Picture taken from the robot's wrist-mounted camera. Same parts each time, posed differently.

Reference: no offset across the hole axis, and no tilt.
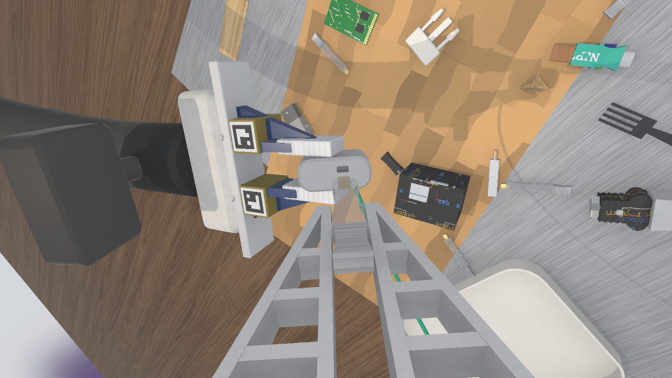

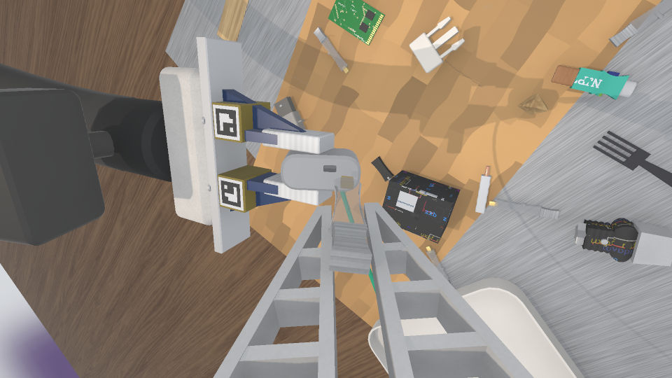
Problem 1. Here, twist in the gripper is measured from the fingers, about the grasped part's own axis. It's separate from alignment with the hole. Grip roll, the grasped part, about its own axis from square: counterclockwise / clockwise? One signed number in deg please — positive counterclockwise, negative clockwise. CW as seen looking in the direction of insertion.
-10

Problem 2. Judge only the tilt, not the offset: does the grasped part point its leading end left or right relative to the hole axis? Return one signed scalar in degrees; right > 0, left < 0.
2
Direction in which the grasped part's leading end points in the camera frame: [0.02, -0.32, 0.95]

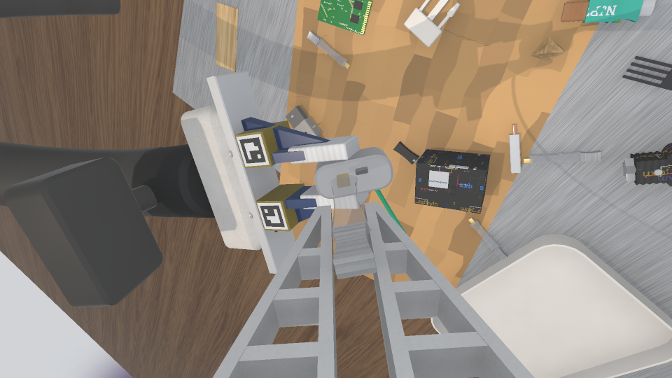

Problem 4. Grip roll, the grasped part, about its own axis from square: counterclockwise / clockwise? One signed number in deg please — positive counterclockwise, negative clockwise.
8

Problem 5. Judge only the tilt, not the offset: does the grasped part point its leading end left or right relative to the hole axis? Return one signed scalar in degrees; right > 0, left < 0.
0
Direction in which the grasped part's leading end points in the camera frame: [-0.03, -0.35, 0.94]

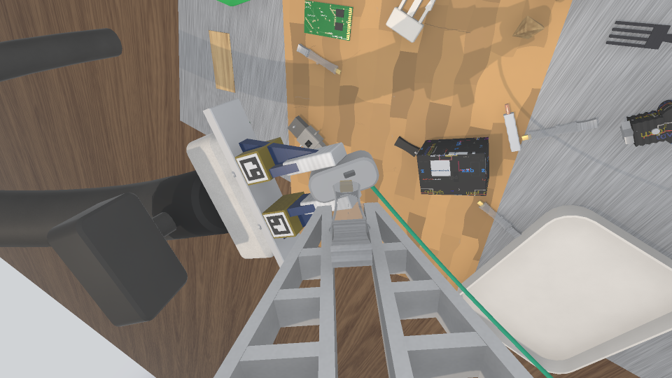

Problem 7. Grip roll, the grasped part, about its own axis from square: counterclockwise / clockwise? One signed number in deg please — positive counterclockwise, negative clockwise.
0

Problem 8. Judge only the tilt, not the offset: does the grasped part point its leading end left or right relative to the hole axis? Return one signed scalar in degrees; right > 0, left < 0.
1
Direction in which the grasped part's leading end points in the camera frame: [0.01, -0.27, 0.96]

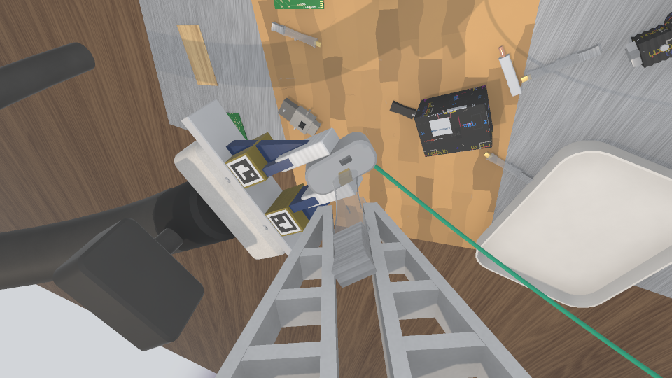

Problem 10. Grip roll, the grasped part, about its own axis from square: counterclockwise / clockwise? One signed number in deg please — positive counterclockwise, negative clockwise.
25

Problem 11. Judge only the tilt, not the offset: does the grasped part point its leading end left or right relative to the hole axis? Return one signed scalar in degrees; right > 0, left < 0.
3
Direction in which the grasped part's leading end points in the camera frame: [-0.01, -0.40, 0.92]

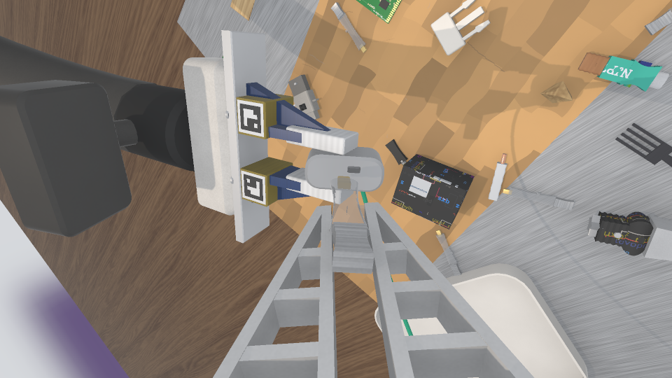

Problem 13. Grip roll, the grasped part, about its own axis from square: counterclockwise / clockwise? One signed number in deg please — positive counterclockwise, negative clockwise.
-8

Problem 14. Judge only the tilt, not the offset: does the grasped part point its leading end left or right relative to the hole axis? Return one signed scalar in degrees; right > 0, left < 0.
-2
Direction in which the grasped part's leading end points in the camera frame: [-0.01, -0.32, 0.95]
